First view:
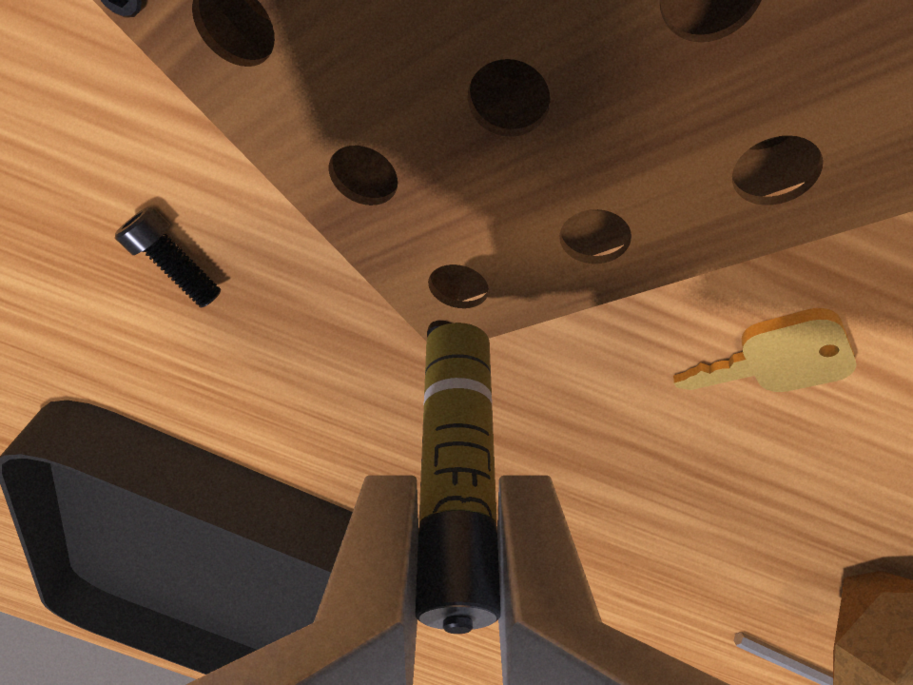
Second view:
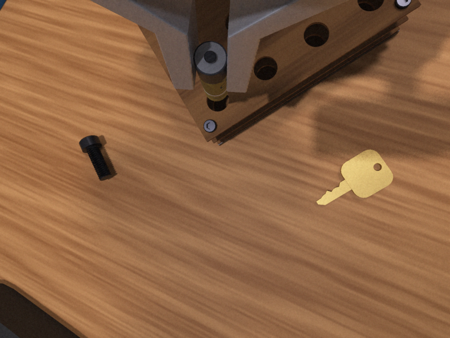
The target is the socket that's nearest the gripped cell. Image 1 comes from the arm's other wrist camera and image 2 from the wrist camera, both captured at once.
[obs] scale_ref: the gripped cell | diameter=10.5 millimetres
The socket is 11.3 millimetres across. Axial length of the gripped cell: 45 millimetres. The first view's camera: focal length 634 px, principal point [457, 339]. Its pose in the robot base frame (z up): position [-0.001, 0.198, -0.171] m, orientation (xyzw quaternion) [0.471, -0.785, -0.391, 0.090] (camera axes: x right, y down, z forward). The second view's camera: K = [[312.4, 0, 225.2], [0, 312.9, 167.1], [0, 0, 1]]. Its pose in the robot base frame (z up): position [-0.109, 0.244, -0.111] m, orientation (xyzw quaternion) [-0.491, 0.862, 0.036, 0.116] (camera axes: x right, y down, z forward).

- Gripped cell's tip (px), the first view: [457, 341]
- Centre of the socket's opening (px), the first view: [458, 287]
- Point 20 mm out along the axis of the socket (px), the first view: [436, 373]
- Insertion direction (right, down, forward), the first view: [0.18, -0.76, 0.63]
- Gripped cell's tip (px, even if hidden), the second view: [216, 89]
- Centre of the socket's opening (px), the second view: [217, 99]
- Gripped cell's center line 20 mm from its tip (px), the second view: [214, 78]
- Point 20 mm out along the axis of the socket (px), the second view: [207, 91]
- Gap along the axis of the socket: 14.4 mm
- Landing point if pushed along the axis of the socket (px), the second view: [222, 95]
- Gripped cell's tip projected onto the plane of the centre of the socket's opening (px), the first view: [472, 281]
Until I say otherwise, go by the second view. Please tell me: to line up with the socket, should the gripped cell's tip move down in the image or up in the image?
Down
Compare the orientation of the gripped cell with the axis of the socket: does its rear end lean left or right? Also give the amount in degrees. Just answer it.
10° right
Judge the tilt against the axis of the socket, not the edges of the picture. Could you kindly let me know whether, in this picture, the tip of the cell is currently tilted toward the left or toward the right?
The tip is tilted toward the left.
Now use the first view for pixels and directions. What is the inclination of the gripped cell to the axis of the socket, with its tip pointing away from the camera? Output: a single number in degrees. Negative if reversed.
+2
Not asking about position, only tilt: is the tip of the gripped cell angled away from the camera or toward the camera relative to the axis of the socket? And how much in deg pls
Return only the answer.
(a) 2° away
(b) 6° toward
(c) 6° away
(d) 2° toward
a
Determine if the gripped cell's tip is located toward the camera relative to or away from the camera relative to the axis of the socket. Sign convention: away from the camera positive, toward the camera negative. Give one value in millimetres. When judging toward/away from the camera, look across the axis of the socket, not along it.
-2.4
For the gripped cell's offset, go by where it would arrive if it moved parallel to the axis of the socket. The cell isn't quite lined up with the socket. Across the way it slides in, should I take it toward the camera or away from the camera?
away
